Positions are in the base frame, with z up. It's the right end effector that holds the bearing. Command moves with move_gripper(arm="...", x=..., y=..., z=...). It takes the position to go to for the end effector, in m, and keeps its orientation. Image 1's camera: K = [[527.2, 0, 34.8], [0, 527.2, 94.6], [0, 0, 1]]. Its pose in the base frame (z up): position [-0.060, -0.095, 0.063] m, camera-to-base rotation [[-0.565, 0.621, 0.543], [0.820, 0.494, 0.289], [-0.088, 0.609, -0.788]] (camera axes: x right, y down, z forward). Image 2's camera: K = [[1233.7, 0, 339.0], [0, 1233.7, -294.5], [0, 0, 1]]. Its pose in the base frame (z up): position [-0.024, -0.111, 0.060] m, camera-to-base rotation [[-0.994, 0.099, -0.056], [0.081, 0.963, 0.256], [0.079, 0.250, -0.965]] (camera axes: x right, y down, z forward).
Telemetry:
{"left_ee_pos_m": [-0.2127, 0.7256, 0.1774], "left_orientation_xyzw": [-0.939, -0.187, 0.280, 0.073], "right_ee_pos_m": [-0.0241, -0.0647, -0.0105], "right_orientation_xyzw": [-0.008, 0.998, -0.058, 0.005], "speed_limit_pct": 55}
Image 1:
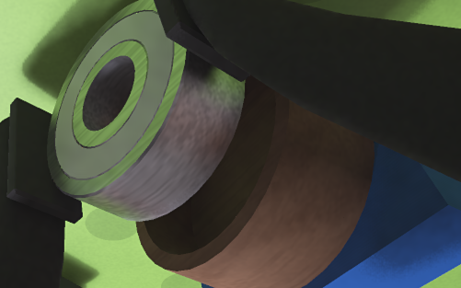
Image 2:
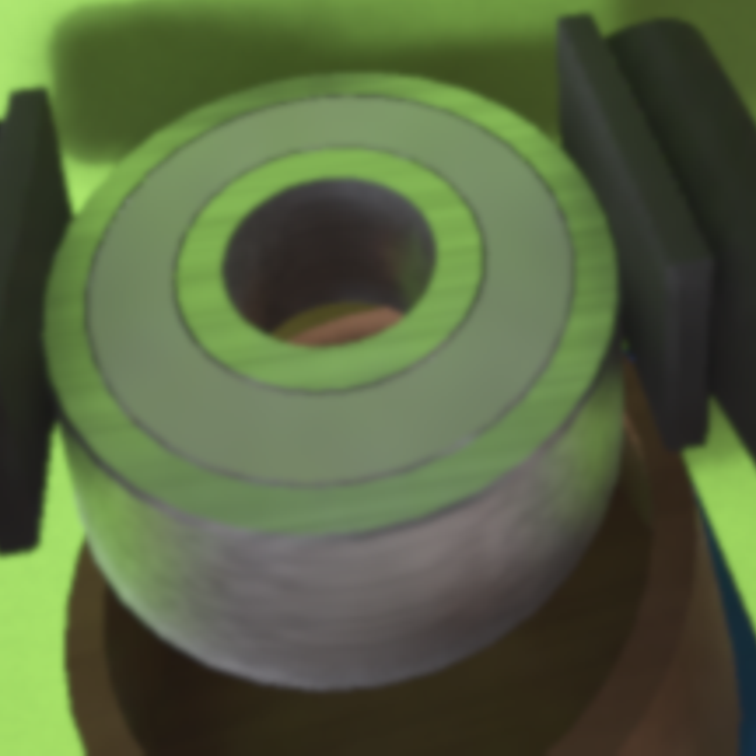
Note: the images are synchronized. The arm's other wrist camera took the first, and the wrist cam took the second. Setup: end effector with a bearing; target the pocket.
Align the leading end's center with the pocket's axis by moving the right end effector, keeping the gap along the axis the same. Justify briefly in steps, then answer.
Now at [-0.0241, -0.0647, -0.0105]
Move by [0.0004, 0.0001, 0.0027]
x: -0.0241 + 0.0004 = -0.0237
y: -0.0647 + 0.0001 = -0.0646
z: -0.0105 + 0.0027 = -0.0078
Answer: move_gripper(arm="right", x=-0.0237, y=-0.0646, z=-0.0078)
